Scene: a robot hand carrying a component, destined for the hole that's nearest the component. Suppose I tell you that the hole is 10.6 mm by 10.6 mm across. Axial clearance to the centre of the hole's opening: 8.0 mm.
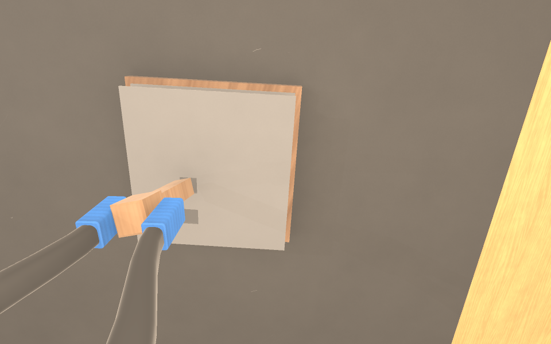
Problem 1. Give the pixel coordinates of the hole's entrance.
(188, 185)
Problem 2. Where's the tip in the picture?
(184, 187)
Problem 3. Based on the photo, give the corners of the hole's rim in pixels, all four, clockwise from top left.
(179, 177), (196, 178), (197, 193), (180, 192)
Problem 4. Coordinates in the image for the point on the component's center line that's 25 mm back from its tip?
(167, 197)
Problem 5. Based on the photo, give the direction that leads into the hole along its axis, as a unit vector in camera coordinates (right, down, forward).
[0.03, -0.36, 0.93]
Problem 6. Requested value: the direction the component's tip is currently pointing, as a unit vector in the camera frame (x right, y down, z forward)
[0.07, -0.17, 0.98]
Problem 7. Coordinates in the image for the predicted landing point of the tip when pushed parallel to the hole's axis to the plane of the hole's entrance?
(188, 182)
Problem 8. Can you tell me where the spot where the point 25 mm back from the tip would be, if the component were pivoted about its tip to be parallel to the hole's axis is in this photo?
(170, 206)
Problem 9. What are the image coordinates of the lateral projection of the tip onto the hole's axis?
(184, 190)
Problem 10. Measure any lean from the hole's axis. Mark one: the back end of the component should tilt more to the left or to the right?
right
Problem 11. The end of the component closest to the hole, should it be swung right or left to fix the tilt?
It should be swung left.
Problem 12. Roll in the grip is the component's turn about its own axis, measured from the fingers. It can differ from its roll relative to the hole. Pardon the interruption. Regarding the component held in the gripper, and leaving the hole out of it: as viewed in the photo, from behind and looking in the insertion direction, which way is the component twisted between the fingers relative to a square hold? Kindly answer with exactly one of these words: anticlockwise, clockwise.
anticlockwise
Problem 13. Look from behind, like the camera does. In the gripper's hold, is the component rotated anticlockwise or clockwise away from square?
It's rotated anticlockwise by 12 degrees.
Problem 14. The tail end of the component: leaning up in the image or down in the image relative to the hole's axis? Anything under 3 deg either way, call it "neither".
Up
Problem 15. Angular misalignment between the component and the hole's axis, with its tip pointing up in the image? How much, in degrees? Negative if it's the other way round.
-11
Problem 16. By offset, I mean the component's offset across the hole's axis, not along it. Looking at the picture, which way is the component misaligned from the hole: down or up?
Up
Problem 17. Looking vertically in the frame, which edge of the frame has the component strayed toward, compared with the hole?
The top edge
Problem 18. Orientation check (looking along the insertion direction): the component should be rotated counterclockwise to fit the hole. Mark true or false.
False
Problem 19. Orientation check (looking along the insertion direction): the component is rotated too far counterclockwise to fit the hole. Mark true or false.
True
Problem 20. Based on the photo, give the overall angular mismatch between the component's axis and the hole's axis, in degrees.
12 deg
